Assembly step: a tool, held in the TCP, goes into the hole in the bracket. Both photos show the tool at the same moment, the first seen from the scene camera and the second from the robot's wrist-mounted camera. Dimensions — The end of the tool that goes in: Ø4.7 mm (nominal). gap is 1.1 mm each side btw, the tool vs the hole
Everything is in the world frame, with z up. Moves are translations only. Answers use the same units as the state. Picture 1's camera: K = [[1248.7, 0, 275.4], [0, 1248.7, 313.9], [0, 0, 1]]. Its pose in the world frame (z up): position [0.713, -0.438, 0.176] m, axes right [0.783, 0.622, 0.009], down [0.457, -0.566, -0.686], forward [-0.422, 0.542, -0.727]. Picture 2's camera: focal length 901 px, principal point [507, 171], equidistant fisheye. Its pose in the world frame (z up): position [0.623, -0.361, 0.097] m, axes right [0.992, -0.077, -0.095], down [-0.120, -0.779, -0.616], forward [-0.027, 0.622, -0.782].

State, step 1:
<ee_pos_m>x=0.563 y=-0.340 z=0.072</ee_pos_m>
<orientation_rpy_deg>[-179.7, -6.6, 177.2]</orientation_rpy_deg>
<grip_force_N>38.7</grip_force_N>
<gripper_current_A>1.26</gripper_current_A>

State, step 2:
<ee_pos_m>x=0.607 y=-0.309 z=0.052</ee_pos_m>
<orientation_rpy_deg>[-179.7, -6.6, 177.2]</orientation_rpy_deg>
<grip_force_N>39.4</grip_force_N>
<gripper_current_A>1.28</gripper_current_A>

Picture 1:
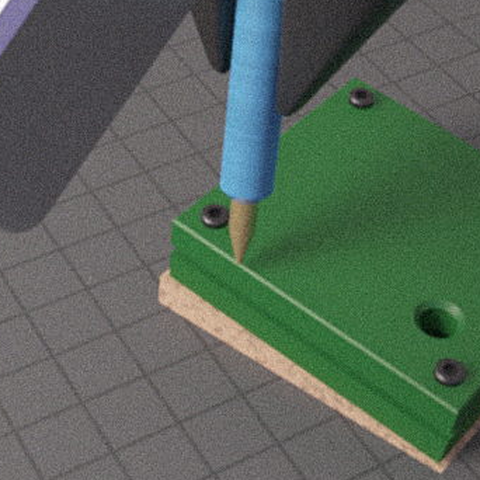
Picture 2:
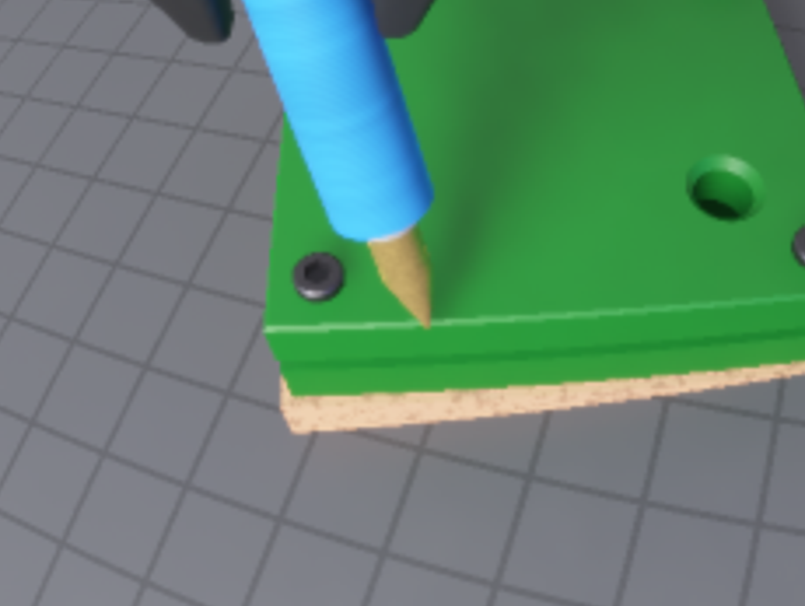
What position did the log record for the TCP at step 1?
x=0.563 y=-0.340 z=0.072
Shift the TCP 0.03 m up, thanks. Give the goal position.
x=0.607 y=-0.309 z=0.082
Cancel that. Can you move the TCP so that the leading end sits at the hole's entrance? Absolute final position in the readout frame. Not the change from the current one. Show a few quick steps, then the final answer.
Now at x=0.607 y=-0.309 z=0.052
Move by x=0.033 y=0.015 z=-0.005
x: 0.607 + 0.033 = 0.640
y: -0.309 + 0.015 = -0.294
z: 0.052 - 0.005 = 0.047
Answer: x=0.640 y=-0.294 z=0.047
